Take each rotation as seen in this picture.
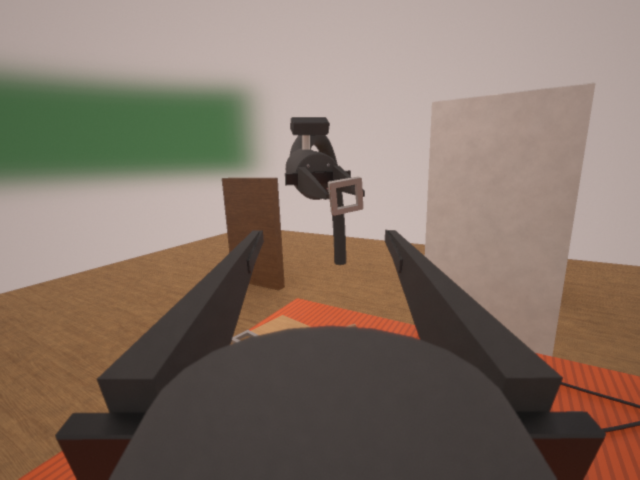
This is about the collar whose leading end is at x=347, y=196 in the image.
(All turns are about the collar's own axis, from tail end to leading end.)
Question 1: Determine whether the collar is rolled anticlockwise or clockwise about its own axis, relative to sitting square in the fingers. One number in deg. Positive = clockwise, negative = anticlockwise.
-7
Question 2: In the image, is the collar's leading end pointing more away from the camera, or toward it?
toward
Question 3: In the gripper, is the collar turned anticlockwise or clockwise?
anticlockwise
